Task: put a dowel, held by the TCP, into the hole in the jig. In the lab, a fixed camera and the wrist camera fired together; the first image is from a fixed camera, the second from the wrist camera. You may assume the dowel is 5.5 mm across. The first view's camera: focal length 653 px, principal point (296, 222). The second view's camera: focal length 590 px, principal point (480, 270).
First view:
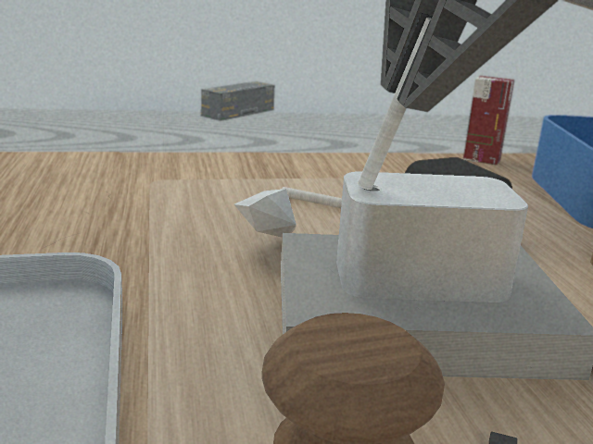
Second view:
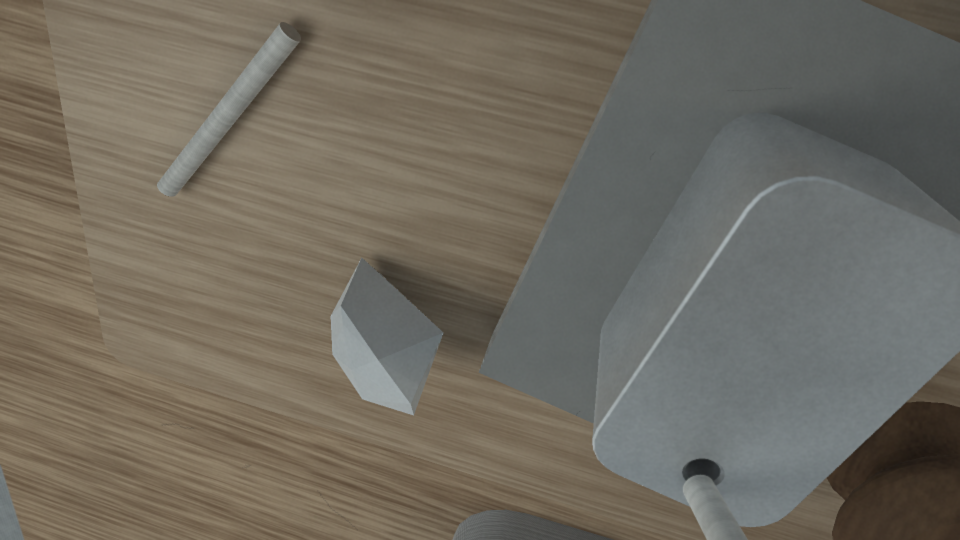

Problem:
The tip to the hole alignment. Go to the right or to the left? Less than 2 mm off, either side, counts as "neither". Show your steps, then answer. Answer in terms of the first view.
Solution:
Tip at (364, 185), hole at (371, 187)
Gap along the axis ≈ 1.0 mm
Pushed straight in, it lands at (364, 188)
Its miss has a component of 7.2 px to the left
Scale that way ≈ 2.83 px/mm
Offset = 7.2 / 2.83 = 2.5 mm
So: right
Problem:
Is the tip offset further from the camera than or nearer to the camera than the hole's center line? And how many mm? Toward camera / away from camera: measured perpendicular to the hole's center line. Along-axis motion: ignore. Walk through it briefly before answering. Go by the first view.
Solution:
The first view: tip at (364, 185), hole at (371, 187)
The second view: tip at (698, 488), hole at (703, 473)
Let g be the gap along the axis, d the offset away from the first view's camera, and s the offset to the right in the first view
s ≈ -2.5 mm
In the first view it looks 0.6 mm out along the axis: 0.95 g + 0.31 d = 0.6
In the second view it looks 2.4 mm out along the axis: 0.72 g - 0.49 d - 0.49 s = 2.4
Solving: g = 1.0 mm, d = -1.0 mm
So: nearer, 1.0 mm
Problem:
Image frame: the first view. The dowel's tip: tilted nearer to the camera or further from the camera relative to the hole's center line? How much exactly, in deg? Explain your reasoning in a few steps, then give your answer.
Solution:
If it were straight, the dowel would be seen about 72° from end-on
It's seen about 67° from end-on
Its tail end leans 72 - 67 = 5° nearer to the camera, so its tip points further from the camera
So: further, 5°
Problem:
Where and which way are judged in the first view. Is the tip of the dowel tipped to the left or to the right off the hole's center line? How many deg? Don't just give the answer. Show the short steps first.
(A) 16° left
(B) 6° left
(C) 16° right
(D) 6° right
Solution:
Tip at (364, 185)
30 mm back along its center line: (397, 108)
If it were straight, that would be at (373, 101)
The difference has a component of 24.7 px to the right
At about 3.0 px/mm, that's 24.7 / 3.0 = 8.2 mm
Its tail end leans asin(8.2 / 30) = 16° that way, so its tip points to the left
So: A
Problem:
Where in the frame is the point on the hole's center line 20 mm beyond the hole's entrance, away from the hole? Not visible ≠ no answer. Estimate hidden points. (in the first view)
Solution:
(377, 133)
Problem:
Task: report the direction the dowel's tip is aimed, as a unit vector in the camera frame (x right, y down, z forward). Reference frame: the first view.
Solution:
[-0.31, 0.83, 0.47]
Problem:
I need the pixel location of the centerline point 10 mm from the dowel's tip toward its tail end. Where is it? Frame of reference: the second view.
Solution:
(721, 529)
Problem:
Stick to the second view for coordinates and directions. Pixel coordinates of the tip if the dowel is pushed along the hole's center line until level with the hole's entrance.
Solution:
(698, 483)
